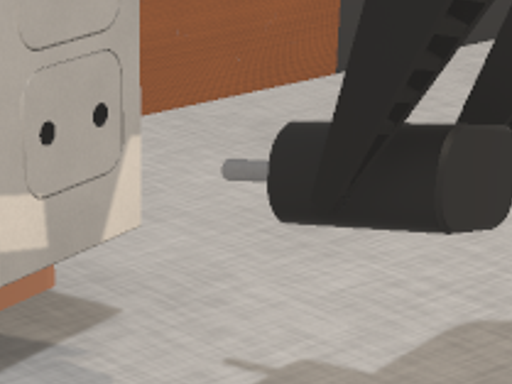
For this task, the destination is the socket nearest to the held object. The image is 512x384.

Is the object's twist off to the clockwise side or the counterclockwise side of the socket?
clockwise

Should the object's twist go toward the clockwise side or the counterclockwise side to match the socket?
counterclockwise

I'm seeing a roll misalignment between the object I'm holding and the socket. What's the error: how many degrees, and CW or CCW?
13° CW

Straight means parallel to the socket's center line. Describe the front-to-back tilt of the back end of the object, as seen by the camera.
Leaning away from the camera

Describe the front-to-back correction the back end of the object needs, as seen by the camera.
Leaning toward the camera

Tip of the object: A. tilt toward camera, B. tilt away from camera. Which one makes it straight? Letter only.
B

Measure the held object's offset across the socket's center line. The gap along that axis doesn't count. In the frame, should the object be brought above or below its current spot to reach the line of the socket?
Above

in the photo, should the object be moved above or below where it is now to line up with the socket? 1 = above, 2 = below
1

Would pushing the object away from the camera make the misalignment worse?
Yes

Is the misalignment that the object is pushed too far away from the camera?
Yes

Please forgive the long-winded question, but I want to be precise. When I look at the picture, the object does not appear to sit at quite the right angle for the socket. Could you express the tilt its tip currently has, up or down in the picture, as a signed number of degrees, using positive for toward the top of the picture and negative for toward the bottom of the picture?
-7°
